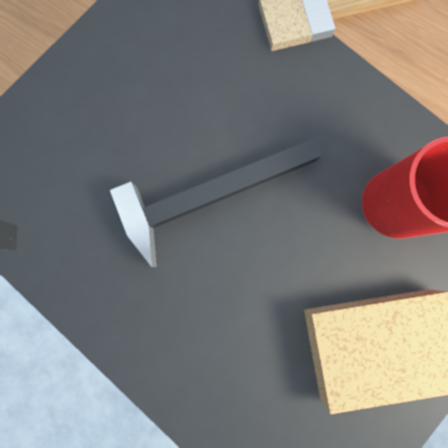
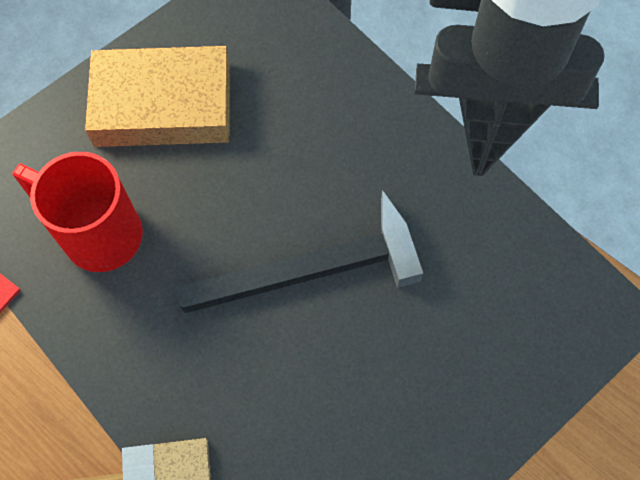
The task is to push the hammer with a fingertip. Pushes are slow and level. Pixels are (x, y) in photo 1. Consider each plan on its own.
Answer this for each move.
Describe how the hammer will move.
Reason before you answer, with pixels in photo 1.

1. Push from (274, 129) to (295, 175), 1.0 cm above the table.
Center of mass: (148, 214)
Looking along the push, its line passes 15.8 cm left of the center of mass.
Pushing on the left turns it clockwise.
Answer: It slides, and turns clockwise by about 15° (seen from above).

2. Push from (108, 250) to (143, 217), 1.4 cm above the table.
Center of mass: (148, 214)
The line of the push goes through the center of mass.
That leaves almost no lever to turn it.
Answer: It slides along with almost no turn.

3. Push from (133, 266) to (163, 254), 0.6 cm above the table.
Center of mass: (148, 214)
Looking along the push, its line passes 4.3 cm right of the center of mass.
Pushing on the right turns it counterclockwise.
Answer: It slides, and turns counterclockwise by about 25° (seen from above).

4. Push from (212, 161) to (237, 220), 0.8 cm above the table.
Center of mass: (148, 214)
Looking along the push, its line passes 8.3 cm left of the center of mass.
Pushing on the left turns it clockwise.
Answer: It slides, and turns clockwise by about 30° (seen from above).

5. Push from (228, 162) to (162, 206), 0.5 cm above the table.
Center of mass: (148, 214)
The line of the push goes through the center of mass.
The fingertip meets that side 78° from head-on, so it slides along it, and the force ends up left of the center of mass.
That turns it clockwise.
Answer: It slides, and turns clockwise by about 20° (seen from above).
